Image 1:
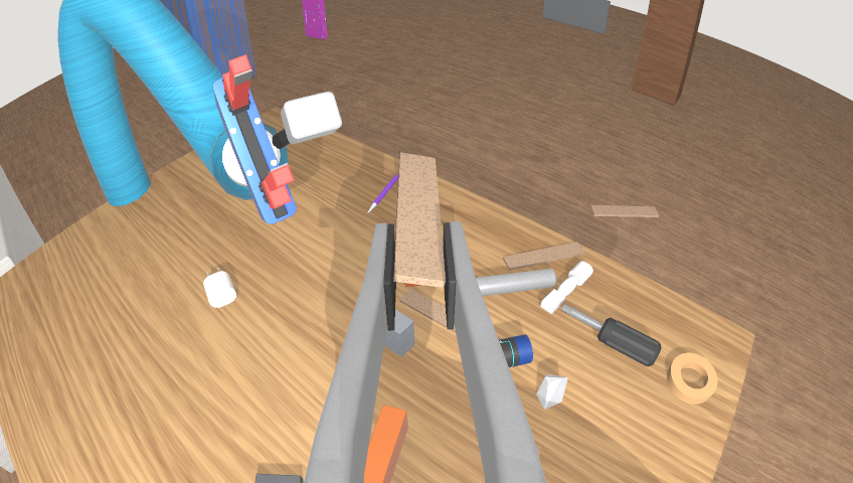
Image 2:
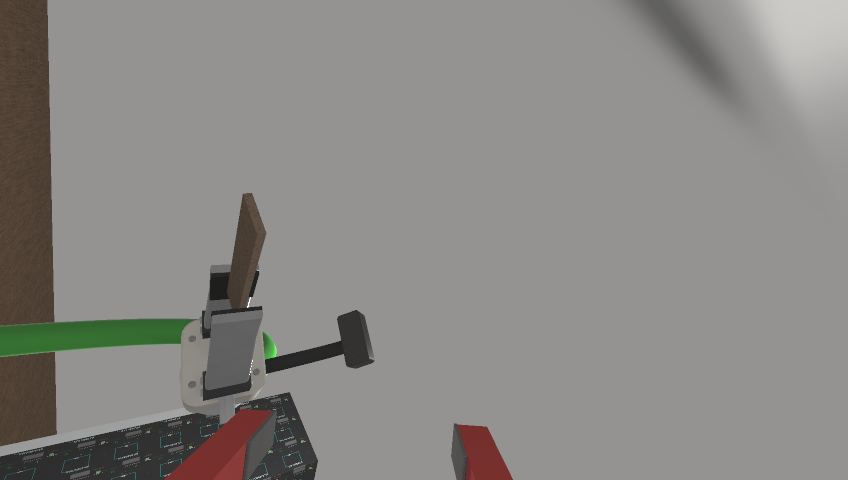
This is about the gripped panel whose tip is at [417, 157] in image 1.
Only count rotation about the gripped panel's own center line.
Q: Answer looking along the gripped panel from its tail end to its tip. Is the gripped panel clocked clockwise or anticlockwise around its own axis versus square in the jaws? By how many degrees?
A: clockwise, 11°
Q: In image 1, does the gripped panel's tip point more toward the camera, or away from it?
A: away
